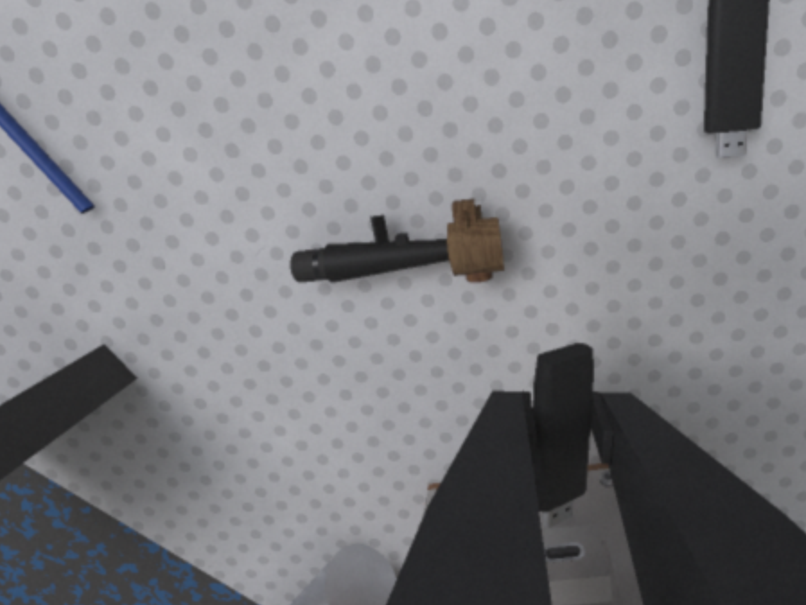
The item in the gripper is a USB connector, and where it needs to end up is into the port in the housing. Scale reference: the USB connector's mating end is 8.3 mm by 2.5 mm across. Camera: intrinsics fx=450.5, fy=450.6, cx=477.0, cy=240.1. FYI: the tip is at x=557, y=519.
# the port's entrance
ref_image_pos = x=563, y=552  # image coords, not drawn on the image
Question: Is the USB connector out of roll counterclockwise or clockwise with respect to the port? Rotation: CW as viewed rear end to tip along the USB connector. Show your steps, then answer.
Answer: Across its tip, its midline runs from x=544, y=526 to x=571, y=512
Matched to the port, that would run from x=541, y=518 to x=574, y=519
So it's rolled about 29° counterclockwise
Answer: counterclockwise
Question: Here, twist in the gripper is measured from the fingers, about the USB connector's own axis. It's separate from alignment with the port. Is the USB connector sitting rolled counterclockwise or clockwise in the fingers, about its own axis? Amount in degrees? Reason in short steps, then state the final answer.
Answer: Across its tip, its midline runs from x=544, y=526 to x=571, y=512
Square in the fingers, that would run from x=541, y=518 to x=574, y=519
So it's rolled about 29° counterclockwise
Answer: counterclockwise, 29°
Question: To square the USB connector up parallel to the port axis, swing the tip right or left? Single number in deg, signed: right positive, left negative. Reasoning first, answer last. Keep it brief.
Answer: Tip at x=557, y=519
30 mm back along its center line: x=562, y=413
If it were straight, that would be at x=540, y=415
The difference has a component of 22.2 px right
At about 4.44 px/mm, that's 22.2 / 4.44 = 5.0 mm
Its rear end leans asin(5.0 / 30) = 10° that way, so its tip points left
Answer: 10
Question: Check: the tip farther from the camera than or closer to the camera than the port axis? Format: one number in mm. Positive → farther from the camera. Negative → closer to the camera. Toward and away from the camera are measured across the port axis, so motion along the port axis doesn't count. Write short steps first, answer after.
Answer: Tip at x=557, y=519, port at x=563, y=552
Gap along the axis ≈ 8.6 mm
Pushed straight in, it lands at x=562, y=546
Its miss has a component of 5.9 px farther from the camera
Scale that way ≈ 3.81 px/mm
Offset = 5.9 / 3.81 = 1.5 mm
Answer: 1.5
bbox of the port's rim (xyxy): [545, 545, 581, 559]
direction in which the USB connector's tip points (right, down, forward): [0.01, 0.96, 0.27]
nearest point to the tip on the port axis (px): x=558, y=524
